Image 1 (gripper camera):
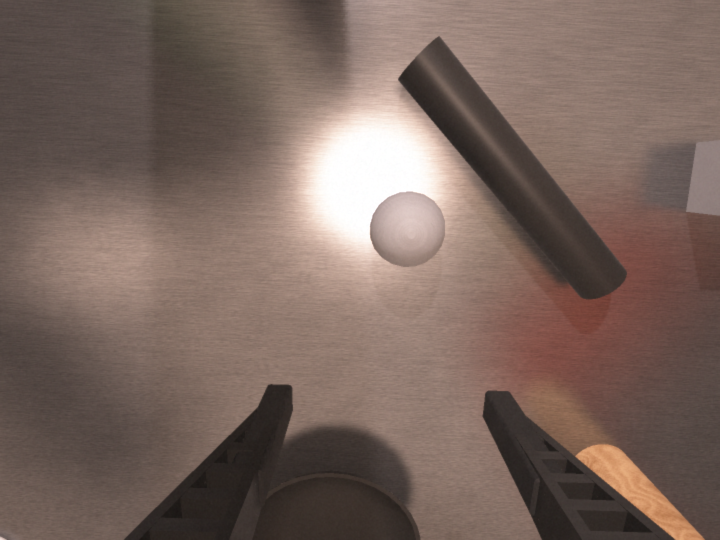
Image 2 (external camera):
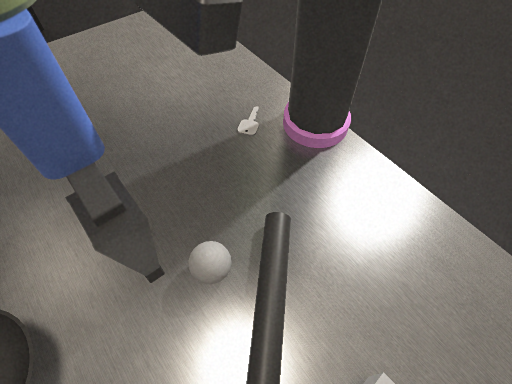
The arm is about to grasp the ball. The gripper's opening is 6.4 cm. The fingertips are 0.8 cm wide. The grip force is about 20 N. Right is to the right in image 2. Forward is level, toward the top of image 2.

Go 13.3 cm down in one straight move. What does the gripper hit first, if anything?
The table
